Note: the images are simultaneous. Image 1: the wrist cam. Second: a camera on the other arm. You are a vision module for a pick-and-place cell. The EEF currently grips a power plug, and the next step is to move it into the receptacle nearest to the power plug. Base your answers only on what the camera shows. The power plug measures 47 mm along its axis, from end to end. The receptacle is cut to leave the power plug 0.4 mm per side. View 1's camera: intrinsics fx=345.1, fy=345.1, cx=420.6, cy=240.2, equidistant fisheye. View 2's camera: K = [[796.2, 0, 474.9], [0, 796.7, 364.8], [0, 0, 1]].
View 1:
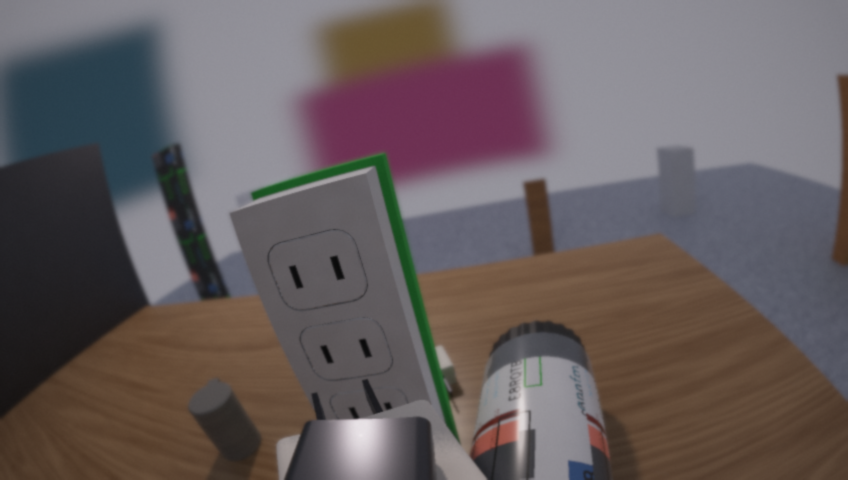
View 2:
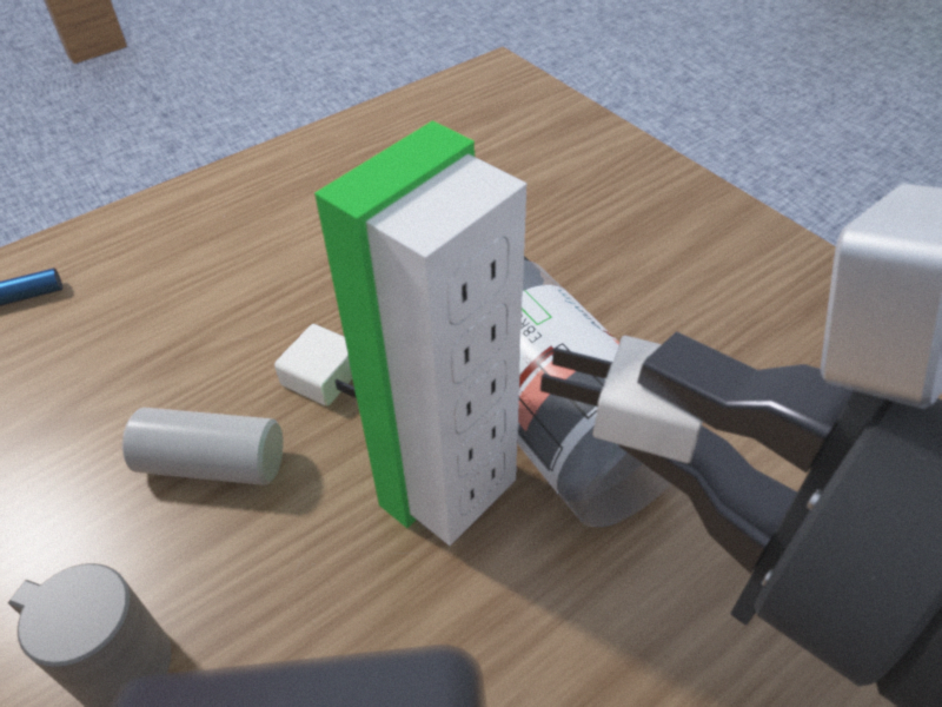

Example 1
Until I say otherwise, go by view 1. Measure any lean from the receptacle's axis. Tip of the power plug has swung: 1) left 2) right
1

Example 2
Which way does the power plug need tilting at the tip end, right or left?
Right

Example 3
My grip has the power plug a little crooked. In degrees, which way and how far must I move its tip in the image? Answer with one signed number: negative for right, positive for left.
-18°

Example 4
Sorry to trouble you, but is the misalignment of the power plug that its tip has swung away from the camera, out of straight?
Yes

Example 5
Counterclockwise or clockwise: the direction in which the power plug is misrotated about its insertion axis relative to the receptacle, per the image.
clockwise

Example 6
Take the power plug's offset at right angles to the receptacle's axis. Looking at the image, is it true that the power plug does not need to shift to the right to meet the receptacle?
Yes

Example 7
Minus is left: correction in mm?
-2 mm

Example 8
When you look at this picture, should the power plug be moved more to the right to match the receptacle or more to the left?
left

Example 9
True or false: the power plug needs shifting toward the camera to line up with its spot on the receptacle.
False

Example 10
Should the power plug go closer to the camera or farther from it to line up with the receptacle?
Farther

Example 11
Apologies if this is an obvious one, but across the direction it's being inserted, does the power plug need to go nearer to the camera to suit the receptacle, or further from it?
further
